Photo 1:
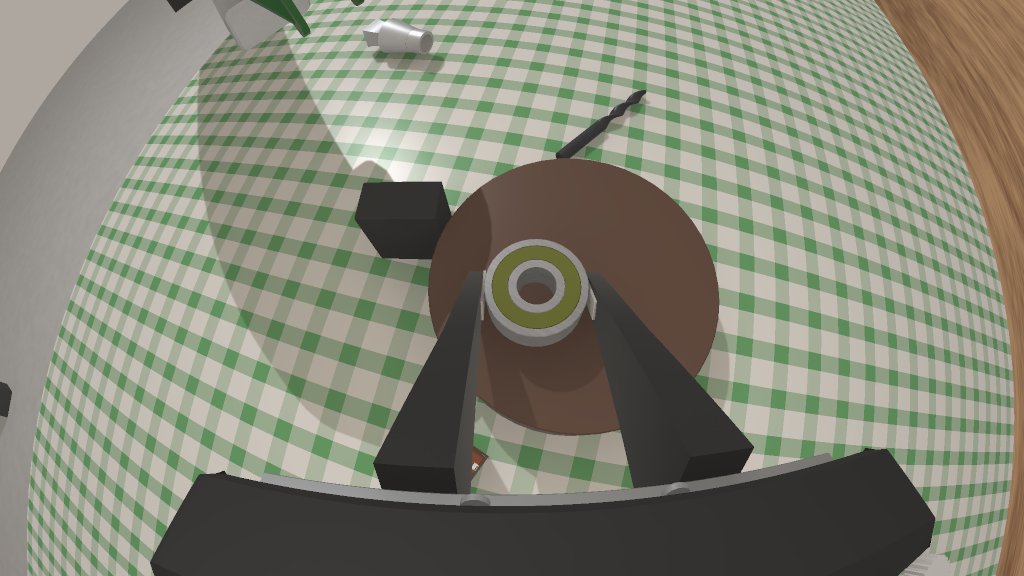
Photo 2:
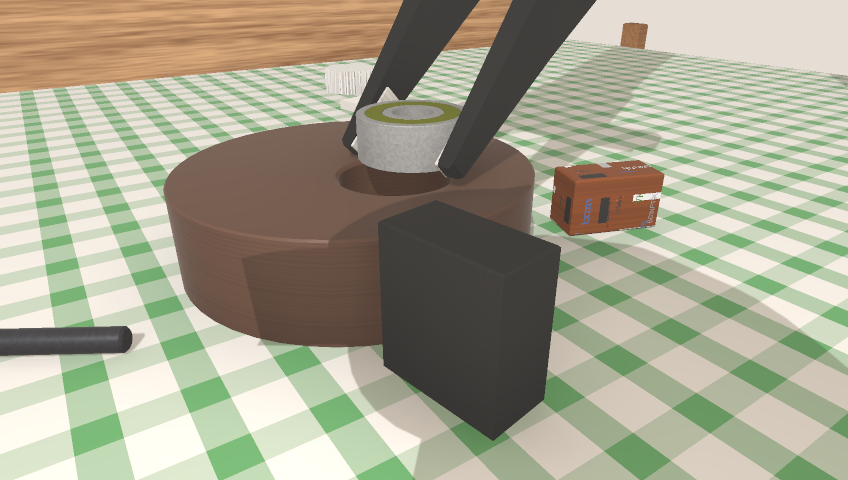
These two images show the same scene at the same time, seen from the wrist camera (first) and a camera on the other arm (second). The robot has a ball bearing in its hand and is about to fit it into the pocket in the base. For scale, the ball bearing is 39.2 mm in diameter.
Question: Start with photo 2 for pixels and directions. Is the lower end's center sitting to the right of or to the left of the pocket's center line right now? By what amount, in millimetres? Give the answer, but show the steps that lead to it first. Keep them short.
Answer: Lower end at [413, 154], pocket at [395, 174]
Gap along the axis ≈ 5.0 mm
Pushed straight in, it lands at [413, 168]
Its miss has a component of 18.3 px right
Scale that way ≈ 2.83 px/mm
Offset = 18.3 / 2.83 = 6.5 mm
Answer: Right, 6.5 mm
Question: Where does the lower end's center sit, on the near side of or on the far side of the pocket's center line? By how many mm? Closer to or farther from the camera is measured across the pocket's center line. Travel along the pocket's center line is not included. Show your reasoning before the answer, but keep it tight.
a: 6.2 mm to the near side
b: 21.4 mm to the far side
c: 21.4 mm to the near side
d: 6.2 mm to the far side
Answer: Photo 2: lower end at [413, 154], pocket at [395, 174]
Photo 1: lower end at [535, 299], pocket at [535, 283]
Let g be the gap along the axis, d the offset away from photo 2's camera, and s the offset to the right in photo 2
s ≈ 6.5 mm
In photo 2 it looks 6.7 mm out along the axis: 0.95 g + 0.33 d - 0.01 s = 6.7
In photo 1 it looks 0.6 mm across the axis (right is positive): 0.77 d - 0.64 s = 0.6
Solving: g = 5.0 mm, d = 6.2 mm
Answer: d
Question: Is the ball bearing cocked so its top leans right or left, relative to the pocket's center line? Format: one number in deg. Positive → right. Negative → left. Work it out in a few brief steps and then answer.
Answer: Lower end at [413, 154]
10 mm back along its center line: [413, 126]
If it were straight, that would be at [413, 126]
The difference has a component of 0.0 px left
At about 2.88 px/mm, that's 0.0 / 2.88 = 0.0 mm
Its top leans asin(0.0 / 10) = 0° that way
Answer: 0
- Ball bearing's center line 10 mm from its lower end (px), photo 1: [536, 290]
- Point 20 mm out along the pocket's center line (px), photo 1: [536, 263]
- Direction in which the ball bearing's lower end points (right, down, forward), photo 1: [0.04, 0.36, 0.93]
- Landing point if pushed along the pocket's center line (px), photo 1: [535, 303]
